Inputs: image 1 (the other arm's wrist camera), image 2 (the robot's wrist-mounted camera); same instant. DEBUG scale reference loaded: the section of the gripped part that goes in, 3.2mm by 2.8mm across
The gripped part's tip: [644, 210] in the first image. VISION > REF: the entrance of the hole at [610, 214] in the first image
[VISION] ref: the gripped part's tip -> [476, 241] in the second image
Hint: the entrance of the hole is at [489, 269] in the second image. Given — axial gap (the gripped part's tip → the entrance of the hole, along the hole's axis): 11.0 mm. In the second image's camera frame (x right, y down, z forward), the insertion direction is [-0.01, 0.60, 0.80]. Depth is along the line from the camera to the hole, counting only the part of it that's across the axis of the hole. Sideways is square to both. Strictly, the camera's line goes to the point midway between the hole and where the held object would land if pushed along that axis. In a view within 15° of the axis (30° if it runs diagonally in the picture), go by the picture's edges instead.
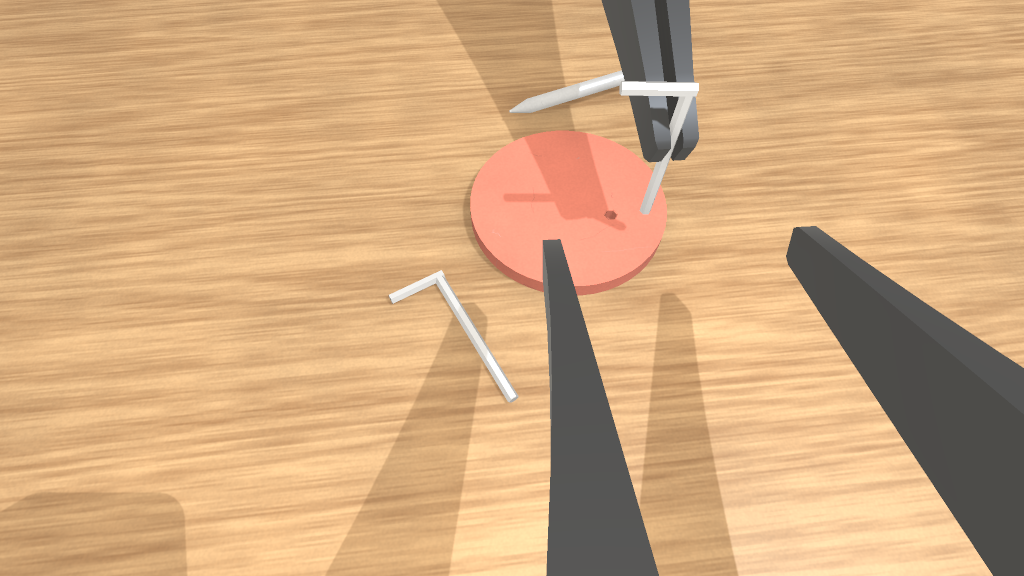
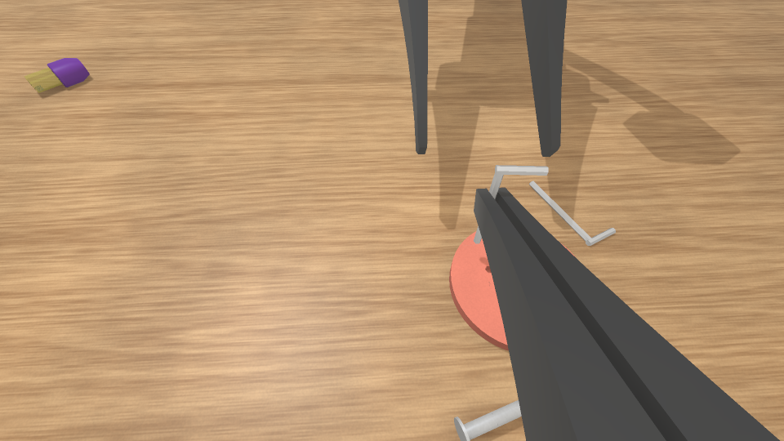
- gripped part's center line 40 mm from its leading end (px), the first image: [684, 101]
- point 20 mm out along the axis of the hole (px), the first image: [622, 169]
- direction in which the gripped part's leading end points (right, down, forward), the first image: [-0.04, 0.51, 0.86]
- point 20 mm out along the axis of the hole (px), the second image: [501, 244]
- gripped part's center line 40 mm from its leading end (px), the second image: [498, 177]
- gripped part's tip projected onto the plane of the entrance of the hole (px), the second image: [472, 254]
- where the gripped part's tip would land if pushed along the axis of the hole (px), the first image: [637, 233]

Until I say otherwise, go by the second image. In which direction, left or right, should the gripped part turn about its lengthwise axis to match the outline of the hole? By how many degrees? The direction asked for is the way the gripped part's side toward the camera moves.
Can't tell exactly from this view: probably between 13 degrees left and 15 degrees right. I'd look again from closer, or from another side.

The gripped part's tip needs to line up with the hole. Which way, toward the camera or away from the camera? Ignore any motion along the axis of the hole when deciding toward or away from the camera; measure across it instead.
toward
